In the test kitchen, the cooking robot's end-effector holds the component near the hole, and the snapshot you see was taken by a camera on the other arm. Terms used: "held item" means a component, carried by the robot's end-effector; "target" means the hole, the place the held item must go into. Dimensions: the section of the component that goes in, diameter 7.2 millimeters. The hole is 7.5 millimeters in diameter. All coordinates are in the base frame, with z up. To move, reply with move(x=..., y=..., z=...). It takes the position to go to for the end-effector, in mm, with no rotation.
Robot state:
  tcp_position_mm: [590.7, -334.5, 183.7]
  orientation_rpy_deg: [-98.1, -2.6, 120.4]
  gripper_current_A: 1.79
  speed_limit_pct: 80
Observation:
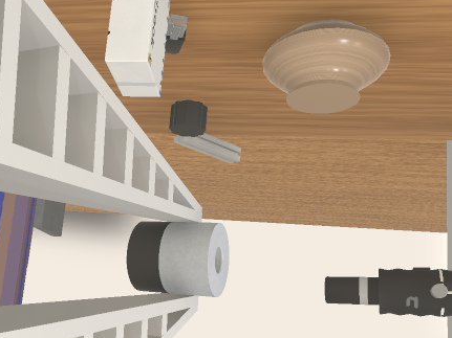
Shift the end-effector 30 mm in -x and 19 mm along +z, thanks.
move(x=560.7, y=-334.5, z=202.7)
